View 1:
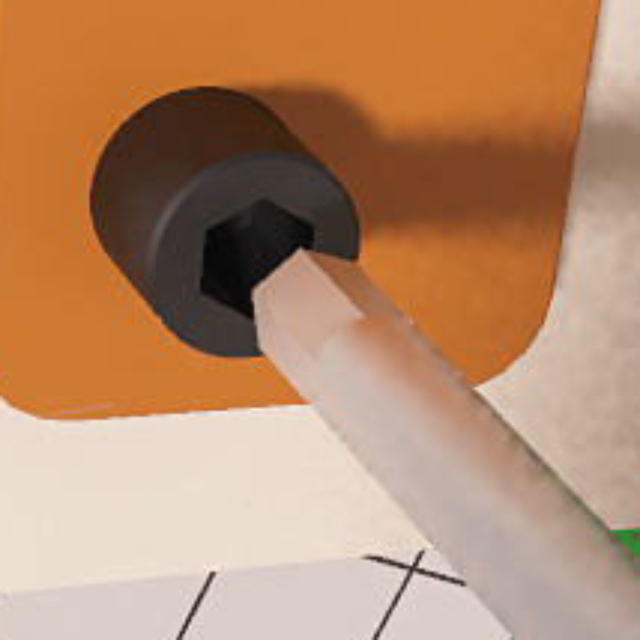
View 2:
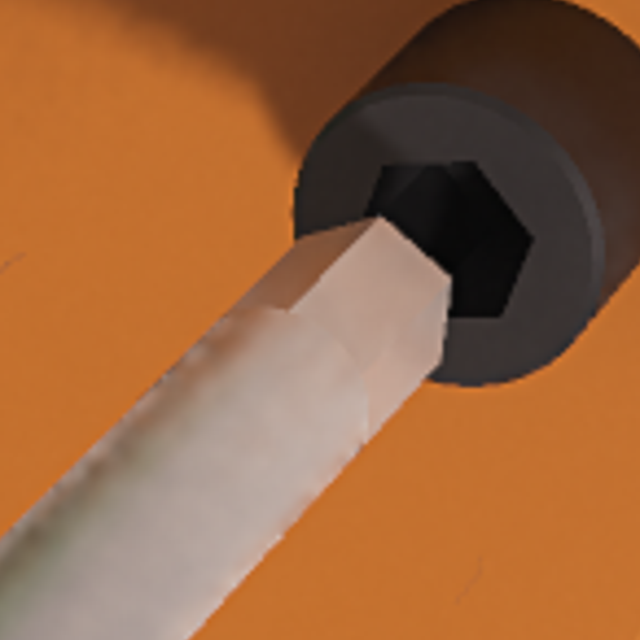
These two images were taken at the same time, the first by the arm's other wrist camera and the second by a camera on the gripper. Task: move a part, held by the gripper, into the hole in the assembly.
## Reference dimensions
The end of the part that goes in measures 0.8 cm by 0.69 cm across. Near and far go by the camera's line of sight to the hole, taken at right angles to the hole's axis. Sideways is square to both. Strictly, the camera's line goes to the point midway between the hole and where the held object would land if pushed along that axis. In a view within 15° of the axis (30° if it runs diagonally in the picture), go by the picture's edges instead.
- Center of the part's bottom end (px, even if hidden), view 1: [304, 301]
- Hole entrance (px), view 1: [257, 259]
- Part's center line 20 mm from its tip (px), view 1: [441, 452]
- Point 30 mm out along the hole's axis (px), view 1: [457, 484]
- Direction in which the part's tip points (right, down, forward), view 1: [-0.51, -0.55, 0.66]
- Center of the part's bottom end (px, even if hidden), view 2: [375, 294]
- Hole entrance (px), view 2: [442, 241]
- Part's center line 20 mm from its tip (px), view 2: [175, 504]
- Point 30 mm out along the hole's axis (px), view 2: [151, 559]
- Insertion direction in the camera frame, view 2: [0.50, -0.54, 0.68]
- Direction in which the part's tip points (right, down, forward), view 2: [0.51, -0.53, 0.67]
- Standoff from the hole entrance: 6.2 mm
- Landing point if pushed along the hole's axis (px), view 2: [430, 234]
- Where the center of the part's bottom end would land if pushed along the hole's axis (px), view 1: [266, 259]
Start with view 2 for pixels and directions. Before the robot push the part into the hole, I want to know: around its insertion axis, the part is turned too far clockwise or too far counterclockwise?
Too far counterclockwise
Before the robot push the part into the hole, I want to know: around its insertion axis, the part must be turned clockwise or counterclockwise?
Clockwise
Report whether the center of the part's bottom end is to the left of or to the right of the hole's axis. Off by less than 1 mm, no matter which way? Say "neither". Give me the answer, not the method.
neither
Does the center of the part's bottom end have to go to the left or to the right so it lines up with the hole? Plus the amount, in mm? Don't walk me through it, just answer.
0.6 mm right
